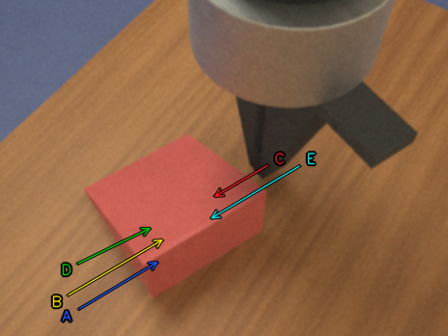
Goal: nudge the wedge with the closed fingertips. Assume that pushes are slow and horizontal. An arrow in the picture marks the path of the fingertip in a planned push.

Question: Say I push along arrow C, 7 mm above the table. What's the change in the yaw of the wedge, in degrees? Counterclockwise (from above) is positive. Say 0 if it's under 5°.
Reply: 0
